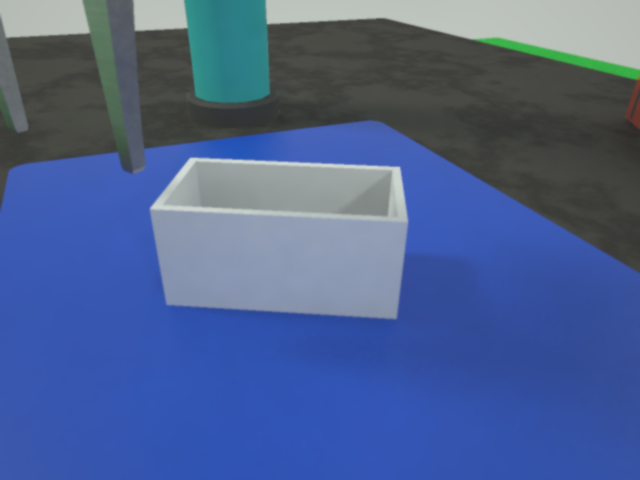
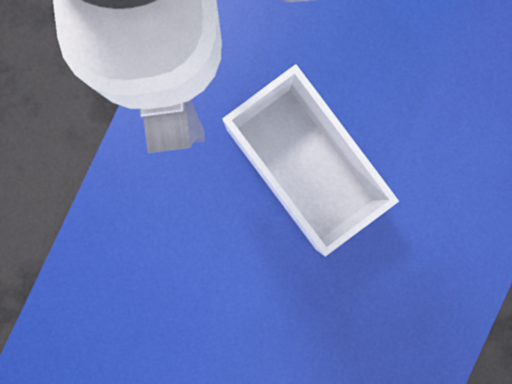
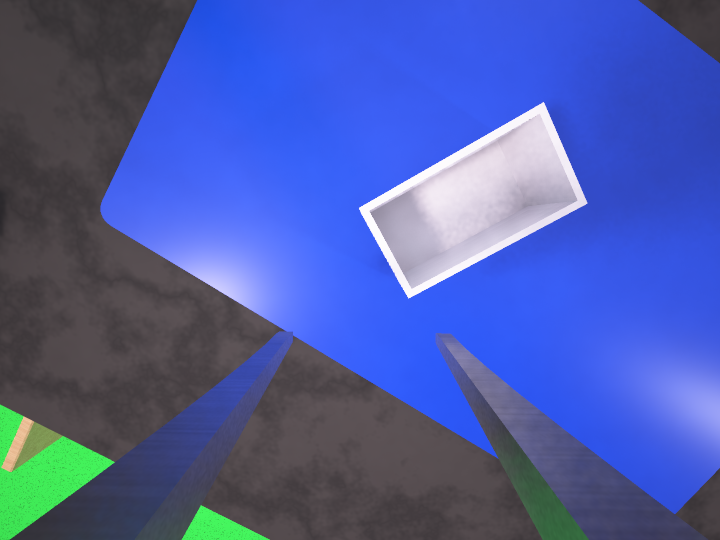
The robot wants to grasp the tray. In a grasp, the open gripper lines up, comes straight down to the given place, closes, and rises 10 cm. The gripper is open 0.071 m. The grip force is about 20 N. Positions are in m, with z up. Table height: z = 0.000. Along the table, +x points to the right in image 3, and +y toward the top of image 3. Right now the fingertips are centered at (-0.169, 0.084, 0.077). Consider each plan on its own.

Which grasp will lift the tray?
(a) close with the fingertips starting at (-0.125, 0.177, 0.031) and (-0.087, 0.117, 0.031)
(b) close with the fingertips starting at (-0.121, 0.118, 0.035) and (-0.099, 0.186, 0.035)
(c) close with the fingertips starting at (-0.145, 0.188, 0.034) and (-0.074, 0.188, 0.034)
(a)
